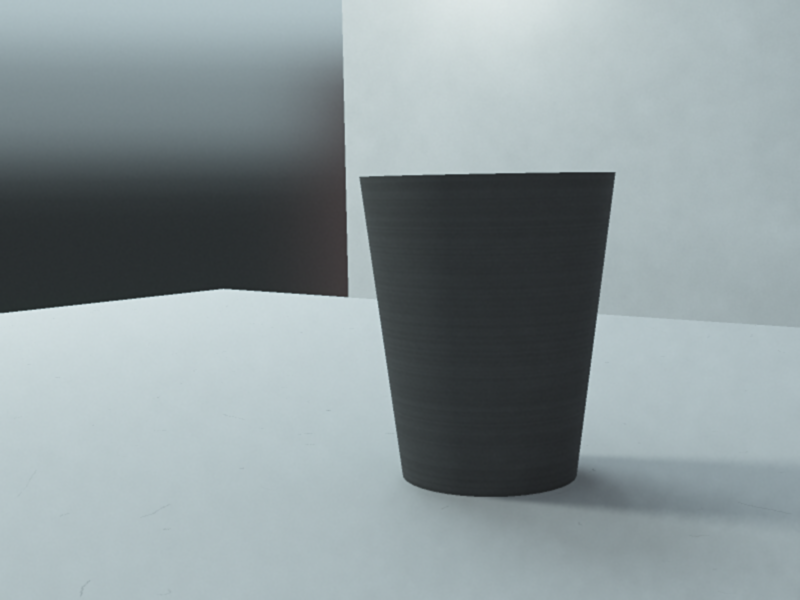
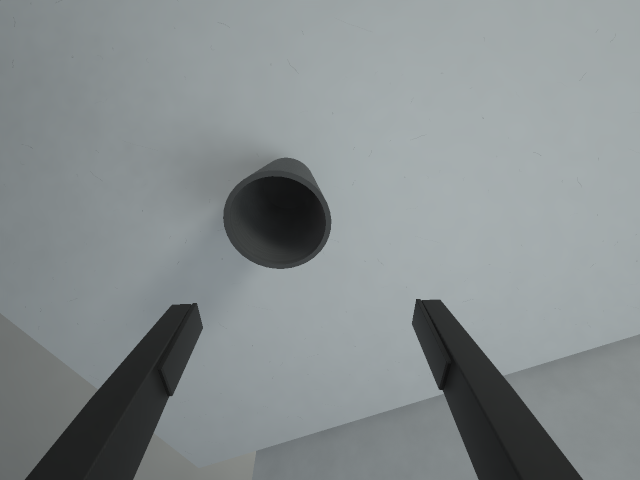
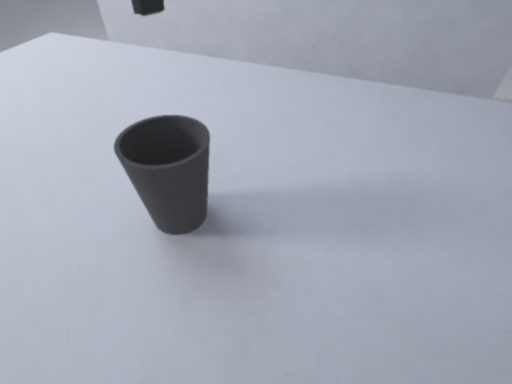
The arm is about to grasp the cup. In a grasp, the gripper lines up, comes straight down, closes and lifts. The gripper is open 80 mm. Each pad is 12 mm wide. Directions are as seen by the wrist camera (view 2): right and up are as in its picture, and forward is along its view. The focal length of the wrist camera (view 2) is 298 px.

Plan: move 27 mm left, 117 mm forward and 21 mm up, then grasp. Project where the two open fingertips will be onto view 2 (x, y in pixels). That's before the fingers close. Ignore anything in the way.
(226, 249) and (331, 248)

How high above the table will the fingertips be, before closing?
57 mm

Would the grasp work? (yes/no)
no

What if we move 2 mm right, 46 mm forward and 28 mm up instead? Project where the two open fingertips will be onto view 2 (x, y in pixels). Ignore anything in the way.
(238, 240) and (389, 238)

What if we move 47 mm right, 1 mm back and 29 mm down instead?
(326, 393) and (539, 388)

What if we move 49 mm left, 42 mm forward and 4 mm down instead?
(137, 303) and (292, 300)

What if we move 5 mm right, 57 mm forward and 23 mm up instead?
(249, 249) and (391, 246)

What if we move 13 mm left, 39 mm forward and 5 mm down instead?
(205, 306) and (363, 303)

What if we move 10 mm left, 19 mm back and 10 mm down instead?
(142, 363) and (399, 357)

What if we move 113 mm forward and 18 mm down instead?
(260, 301) and (366, 300)

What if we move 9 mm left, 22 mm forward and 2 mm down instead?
(199, 308) and (378, 305)
